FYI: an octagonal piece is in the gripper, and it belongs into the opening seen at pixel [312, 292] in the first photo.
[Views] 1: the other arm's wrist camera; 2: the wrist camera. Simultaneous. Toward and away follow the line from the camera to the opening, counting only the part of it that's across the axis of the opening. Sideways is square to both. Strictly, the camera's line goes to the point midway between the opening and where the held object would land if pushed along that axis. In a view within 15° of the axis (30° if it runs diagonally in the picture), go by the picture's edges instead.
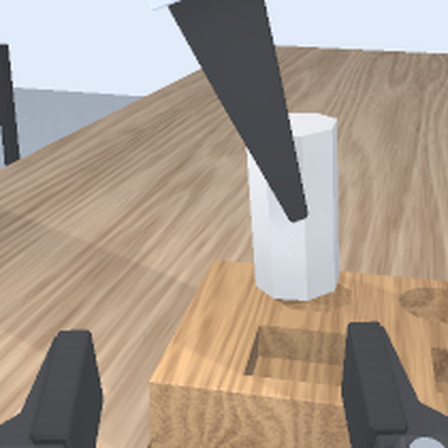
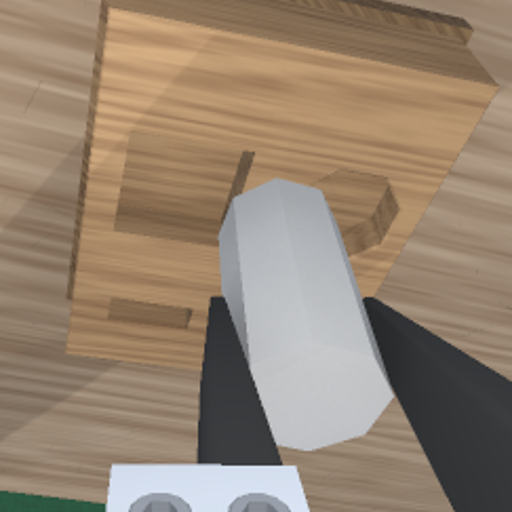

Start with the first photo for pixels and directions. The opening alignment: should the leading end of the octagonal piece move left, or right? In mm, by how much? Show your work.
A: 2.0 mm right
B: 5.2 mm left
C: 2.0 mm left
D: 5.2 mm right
Tip at (297, 280), opening at (312, 292)
Gap along the axis ≈ 14.3 mm
Pushed straight in, it lands at (295, 317)
Its miss has a component of 14.7 px left
Scale that way ≈ 2.8 px/mm
Offset = 14.7 / 2.8 = 5.2 mm
So: D
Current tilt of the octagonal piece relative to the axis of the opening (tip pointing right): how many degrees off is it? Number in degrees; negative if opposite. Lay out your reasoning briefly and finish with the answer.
Tip at (297, 280)
50 mm back along its center line: (291, 137)
If it were straight, that would be at (305, 136)
The difference has a component of 13.4 px left
At about 3.22 px/mm, that's 13.4 / 3.22 = 4.2 mm
Its back end leans asin(4.2 / 50) = 5° that way, so its tip points right
So: +5
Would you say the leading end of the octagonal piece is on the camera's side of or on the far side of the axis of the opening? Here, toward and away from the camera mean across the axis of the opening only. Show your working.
The first photo: tip at (297, 280), opening at (312, 292)
The second photo: tip at (277, 230), opening at (341, 220)
Let g be the gap along the axis, d the offset away from the first photo's camera, and s the offset to the right in the first photo
s ≈ -5.3 mm
In the first photo it looks 3.5 mm out along the axis: 0.89 g + 0.45 d = 3.5
In the second photo it looks -14.9 mm across the axis (right is positive): 0.85 d - 0.53 s = -14.9
Solving: g = 14.5 mm, d = -20.8 mm
So: Camera's side
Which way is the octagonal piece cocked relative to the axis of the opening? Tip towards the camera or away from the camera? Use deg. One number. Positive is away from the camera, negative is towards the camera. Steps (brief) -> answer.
If it were straight, the octagonal piece would be seen about 64° from end-on
It's seen about 62° from end-on
Its back end leans 64 - 62 = 2° towards the camera, so its tip points away from the camera
So: +2
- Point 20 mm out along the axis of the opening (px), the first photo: (315, 242)
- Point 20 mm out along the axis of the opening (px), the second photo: (357, 269)
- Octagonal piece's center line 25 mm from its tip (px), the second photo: (290, 295)
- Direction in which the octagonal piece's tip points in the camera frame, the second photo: [0.02, -0.64, 0.77]
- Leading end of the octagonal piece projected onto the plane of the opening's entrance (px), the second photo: (270, 195)
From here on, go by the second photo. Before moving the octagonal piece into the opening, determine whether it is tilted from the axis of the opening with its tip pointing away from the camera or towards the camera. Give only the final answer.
Away
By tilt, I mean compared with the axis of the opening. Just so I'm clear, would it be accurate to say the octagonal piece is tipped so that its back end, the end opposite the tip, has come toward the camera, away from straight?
Yes
